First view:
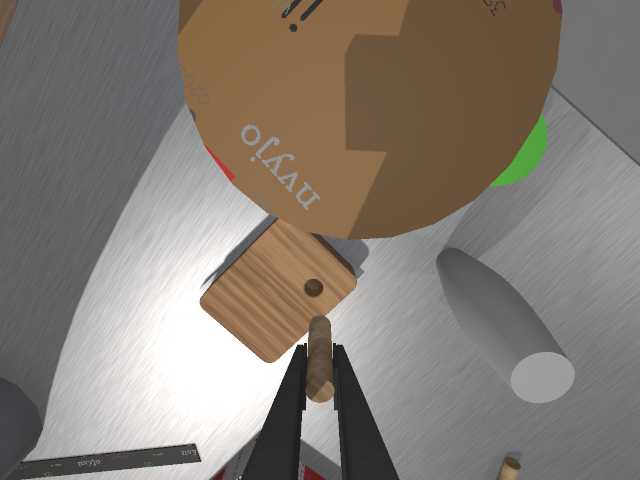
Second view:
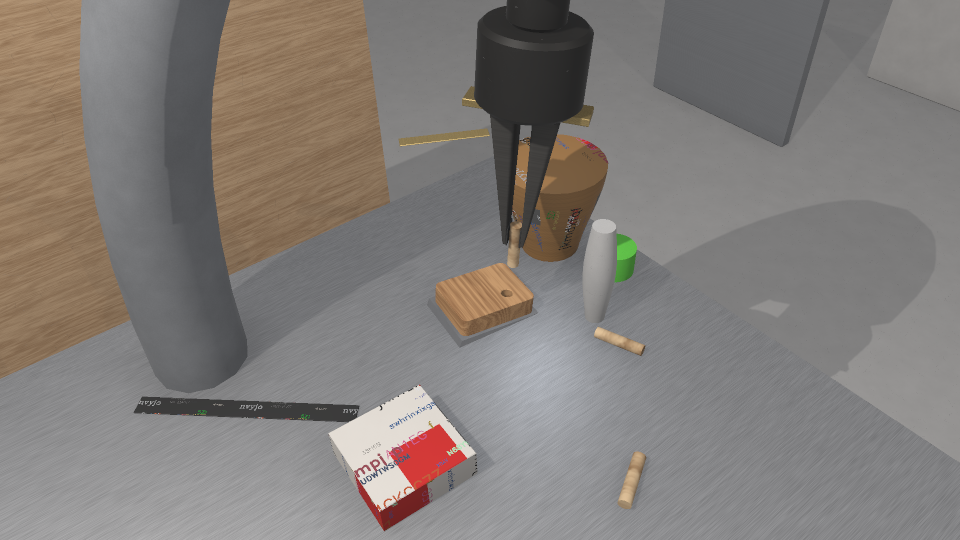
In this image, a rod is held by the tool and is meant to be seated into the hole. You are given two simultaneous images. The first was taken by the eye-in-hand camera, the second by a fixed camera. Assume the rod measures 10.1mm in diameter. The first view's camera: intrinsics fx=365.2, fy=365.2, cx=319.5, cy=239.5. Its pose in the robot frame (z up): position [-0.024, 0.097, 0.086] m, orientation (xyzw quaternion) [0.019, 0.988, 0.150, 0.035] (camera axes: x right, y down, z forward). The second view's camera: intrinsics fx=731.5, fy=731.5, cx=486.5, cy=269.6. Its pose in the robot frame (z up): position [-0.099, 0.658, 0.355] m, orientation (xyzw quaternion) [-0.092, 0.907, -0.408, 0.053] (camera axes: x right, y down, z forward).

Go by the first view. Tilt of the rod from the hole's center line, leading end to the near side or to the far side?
near side
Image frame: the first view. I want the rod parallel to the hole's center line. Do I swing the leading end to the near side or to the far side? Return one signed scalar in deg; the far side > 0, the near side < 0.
4
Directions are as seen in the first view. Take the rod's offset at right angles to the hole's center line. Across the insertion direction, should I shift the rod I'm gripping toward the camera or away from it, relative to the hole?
I should shift it toward the camera.
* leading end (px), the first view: x=319, y=325
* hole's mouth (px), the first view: x=313, y=288
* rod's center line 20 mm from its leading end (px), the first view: x=319, y=350
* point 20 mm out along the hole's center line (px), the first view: x=313, y=302
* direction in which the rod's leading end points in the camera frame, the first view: [0.00, -0.30, 0.95]
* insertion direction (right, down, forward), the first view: [0.00, -0.24, 0.97]
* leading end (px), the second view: x=512, y=264
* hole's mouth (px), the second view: x=506, y=292
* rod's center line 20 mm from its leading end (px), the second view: x=514, y=246
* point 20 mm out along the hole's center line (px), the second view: x=508, y=275
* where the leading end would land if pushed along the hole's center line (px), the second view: x=509, y=296
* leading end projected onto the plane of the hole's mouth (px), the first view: x=319, y=294
